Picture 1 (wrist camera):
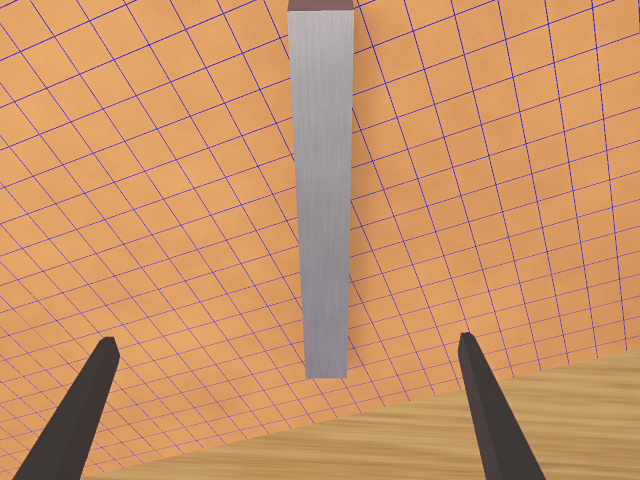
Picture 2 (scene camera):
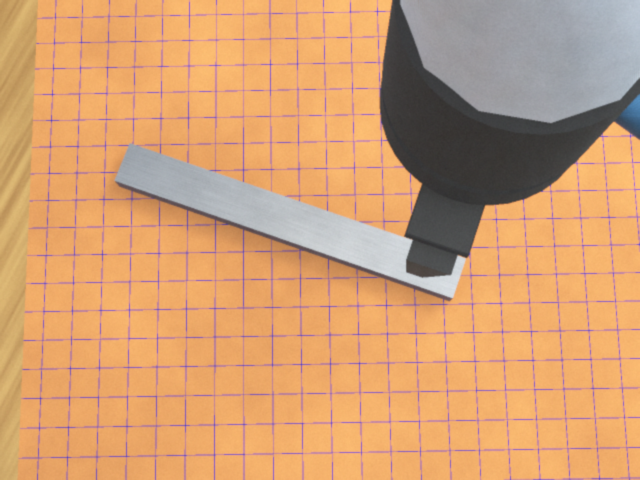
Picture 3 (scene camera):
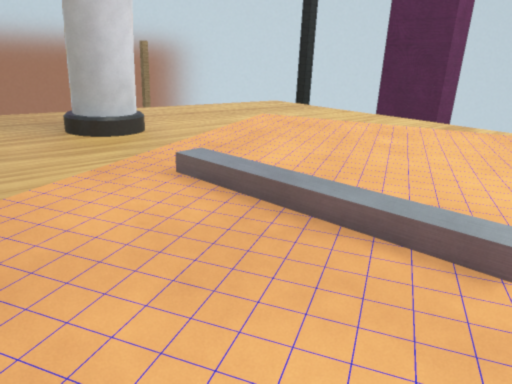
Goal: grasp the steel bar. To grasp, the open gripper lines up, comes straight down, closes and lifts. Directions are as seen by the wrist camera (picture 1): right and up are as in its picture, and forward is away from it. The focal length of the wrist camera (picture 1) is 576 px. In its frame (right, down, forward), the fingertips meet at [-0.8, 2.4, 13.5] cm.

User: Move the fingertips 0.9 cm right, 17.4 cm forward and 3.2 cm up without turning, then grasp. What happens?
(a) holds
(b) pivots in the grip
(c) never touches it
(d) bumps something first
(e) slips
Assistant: a
